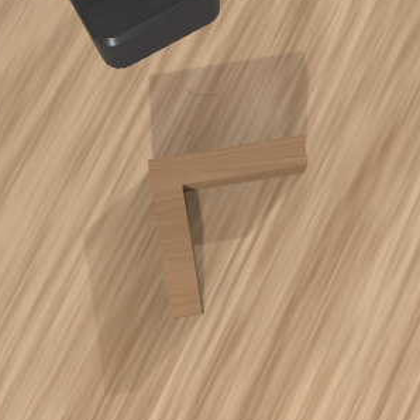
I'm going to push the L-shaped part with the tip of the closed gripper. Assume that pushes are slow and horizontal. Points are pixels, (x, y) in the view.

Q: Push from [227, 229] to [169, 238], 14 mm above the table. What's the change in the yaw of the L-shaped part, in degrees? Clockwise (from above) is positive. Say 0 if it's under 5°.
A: 8

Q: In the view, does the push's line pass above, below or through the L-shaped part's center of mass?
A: Below it

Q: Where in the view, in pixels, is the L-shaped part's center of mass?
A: [206, 204]

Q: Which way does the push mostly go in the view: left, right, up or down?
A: left
